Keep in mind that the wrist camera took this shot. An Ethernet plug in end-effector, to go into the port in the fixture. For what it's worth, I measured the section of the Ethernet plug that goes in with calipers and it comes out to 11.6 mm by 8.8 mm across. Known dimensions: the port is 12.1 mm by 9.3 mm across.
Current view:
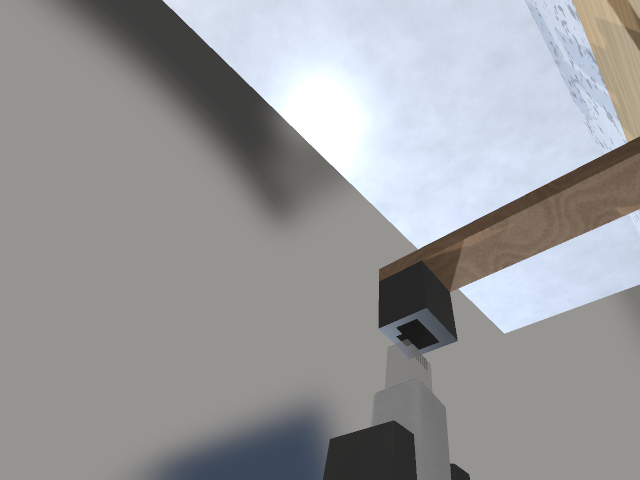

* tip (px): (409, 355)
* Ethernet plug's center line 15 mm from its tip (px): (409, 400)

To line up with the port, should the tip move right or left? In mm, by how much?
right, 3 mm

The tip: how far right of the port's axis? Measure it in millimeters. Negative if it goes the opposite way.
-3

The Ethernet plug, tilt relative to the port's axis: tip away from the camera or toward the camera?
away

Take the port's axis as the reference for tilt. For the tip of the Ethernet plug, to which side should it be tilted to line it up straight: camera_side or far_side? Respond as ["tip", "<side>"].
["tip", "camera_side"]

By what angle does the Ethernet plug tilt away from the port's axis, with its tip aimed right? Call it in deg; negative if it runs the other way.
2

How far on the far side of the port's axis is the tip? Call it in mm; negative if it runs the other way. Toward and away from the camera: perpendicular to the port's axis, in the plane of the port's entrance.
-1
